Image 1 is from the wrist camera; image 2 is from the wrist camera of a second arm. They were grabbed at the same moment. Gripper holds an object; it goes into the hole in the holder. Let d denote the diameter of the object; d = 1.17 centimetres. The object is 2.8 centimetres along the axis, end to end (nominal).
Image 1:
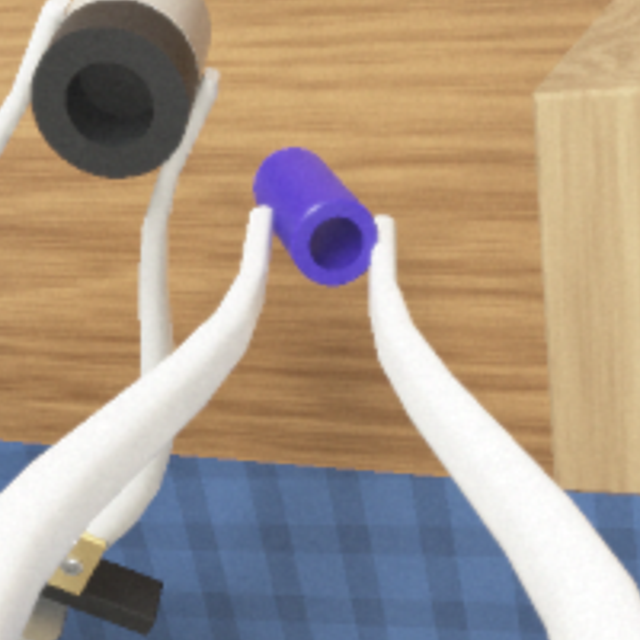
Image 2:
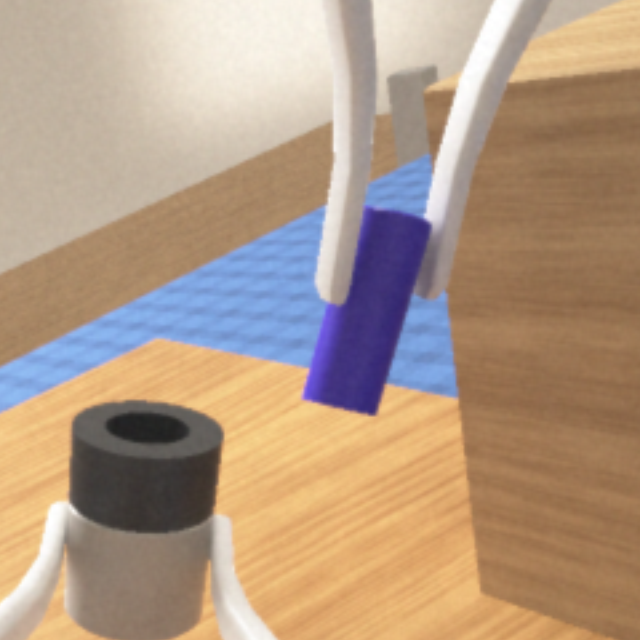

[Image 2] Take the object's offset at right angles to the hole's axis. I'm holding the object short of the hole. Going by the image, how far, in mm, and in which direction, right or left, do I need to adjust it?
28.5 mm, left

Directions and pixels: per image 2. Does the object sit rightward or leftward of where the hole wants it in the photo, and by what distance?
Rightward, 28.5 mm

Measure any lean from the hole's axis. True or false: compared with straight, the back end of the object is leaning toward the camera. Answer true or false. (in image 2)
false

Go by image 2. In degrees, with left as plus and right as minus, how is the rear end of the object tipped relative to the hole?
-7°

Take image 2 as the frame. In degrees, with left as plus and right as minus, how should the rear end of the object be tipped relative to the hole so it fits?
+7°

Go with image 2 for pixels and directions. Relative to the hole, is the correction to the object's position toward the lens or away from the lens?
Toward the lens

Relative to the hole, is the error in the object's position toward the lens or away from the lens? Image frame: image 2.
Away from the lens
